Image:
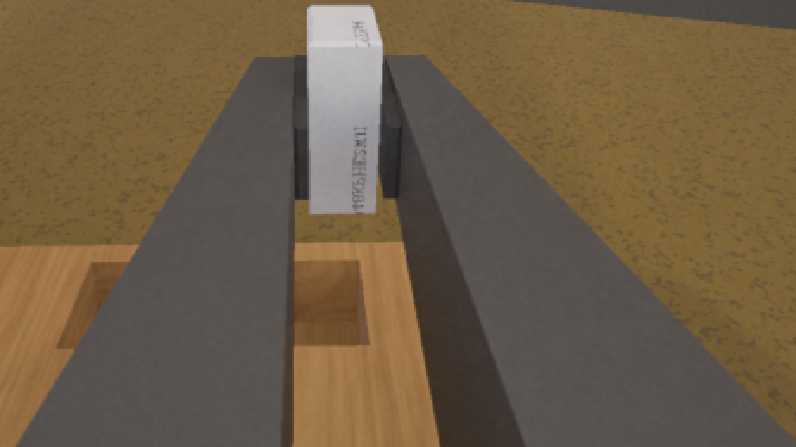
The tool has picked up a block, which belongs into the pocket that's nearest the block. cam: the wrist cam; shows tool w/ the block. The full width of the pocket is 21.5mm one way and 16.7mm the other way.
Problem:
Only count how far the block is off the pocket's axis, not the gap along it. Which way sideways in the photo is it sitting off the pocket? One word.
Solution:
right

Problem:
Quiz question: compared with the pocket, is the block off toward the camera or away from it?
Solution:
Toward it
